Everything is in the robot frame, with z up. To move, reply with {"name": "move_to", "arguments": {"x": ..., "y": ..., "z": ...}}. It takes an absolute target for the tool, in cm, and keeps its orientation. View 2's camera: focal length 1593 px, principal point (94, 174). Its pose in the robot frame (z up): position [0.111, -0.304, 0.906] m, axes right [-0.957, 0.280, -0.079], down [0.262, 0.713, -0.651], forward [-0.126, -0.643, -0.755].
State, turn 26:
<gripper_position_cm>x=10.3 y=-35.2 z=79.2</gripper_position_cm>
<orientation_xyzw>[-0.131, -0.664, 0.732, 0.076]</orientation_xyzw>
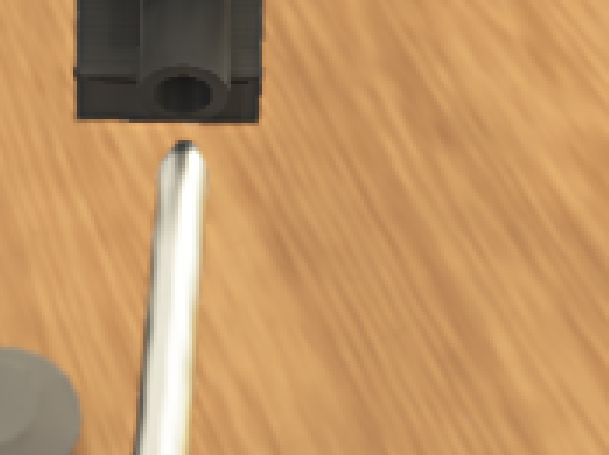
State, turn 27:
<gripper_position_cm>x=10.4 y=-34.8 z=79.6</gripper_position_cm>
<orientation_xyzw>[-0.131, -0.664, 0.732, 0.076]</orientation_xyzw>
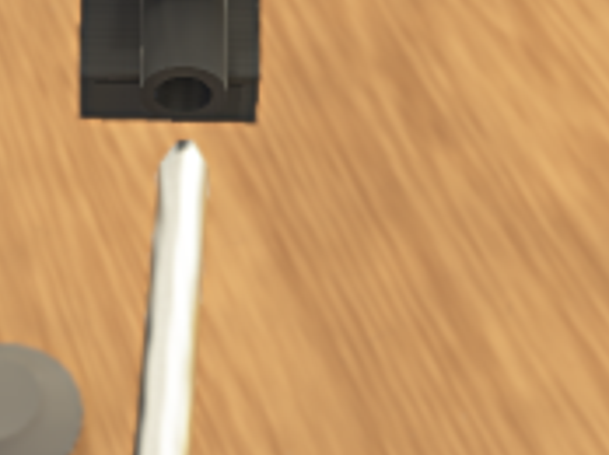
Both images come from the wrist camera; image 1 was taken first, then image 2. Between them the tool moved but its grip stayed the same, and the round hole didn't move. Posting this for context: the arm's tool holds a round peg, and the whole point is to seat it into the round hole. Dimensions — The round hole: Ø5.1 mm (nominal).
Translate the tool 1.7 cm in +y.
{"name": "move_to", "arguments": {"x": 10.4, "y": -33.1, "z": 79.6}}

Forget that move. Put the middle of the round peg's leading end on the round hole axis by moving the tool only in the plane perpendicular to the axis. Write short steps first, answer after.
Now at x=10.4 y=-34.8 z=79.6
Move by x=0.0 y=0.0 z=-0.2
x: 10.4 + 0.0 = 10.4
y: -34.8 + 0.0 = -34.8
z: 79.6 - 0.2 = 79.4
Answer: {"name": "move_to", "arguments": {"x": 10.4, "y": -34.8, "z": 79.4}}
